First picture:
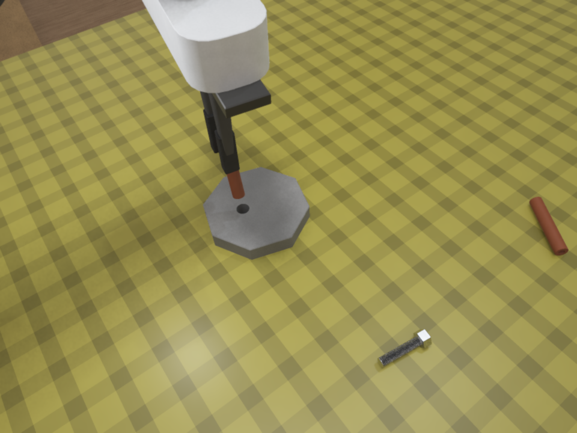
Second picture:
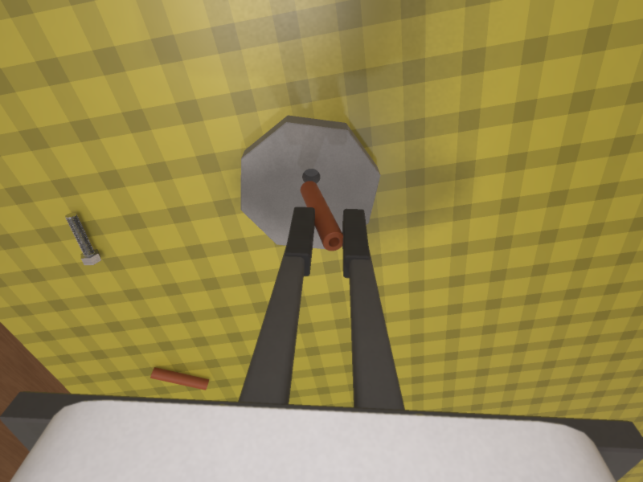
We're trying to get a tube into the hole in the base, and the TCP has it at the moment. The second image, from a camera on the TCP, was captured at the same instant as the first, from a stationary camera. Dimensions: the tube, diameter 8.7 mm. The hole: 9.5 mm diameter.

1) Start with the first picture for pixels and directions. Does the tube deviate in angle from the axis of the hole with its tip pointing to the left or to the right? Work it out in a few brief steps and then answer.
Tip at [238, 195]
10 mm back along its center line: [235, 183]
If it were straight, that would be at [236, 185]
The difference has a component of 0.8 px to the left
At about 1.49 px/mm, that's 0.8 / 1.49 = 0.5 mm
Its tail end leans asin(0.5 / 10) = 3° that way, so its tip points to the right
=> Right
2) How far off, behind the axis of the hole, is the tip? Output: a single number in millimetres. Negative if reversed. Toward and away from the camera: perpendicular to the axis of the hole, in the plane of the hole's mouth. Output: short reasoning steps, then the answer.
The first picture: tip at [238, 195], hole at [242, 208]
The second picture: tip at [309, 189], hole at [311, 177]
Let g be the gap along the axis, d the offset away from the first picture's camera, and s the offset to the right in the first picture
s ≈ -1.0 mm
In the first picture it looks 9.7 mm out along the axis: 0.64 g + 0.77 d = 9.7
In the second picture it looks -1.0 mm across the axis (right is positive): 0.97 d - 0.24 s = -1.0
Solving: g = 16.7 mm, d = -1.3 mm
=> -1.3
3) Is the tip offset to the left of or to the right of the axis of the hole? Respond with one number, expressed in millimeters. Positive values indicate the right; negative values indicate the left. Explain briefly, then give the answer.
Tip at [238, 195], hole at [242, 208]
Gap along the axis ≈ 16.8 mm
Pushed straight in, it lands at [241, 210]
Its miss has a component of 1.4 px to the left
Scale that way ≈ 1.39 px/mm
Offset = 1.4 / 1.39 = 1.0 mm
=> -1.0
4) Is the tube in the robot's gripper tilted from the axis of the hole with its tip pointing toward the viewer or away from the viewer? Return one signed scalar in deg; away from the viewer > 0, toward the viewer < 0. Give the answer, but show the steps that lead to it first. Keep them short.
If it were straight, the tube would be seen about 42° from end-on
It's seen about 54° from end-on
Its tail end leans 54 - 42 = 12° away from the viewer, so its tip points toward the viewer
=> -12
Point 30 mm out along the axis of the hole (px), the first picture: [237, 180]
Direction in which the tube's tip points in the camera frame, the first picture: [0.14, 0.75, 0.65]
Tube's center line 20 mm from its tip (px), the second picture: [318, 209]
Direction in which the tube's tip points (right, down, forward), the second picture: [-0.24, -0.56, 0.79]
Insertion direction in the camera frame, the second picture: [-0.02, -0.57, 0.82]
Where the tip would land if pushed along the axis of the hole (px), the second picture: [309, 174]
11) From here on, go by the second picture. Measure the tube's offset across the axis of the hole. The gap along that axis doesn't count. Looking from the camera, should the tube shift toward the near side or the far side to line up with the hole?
Far side
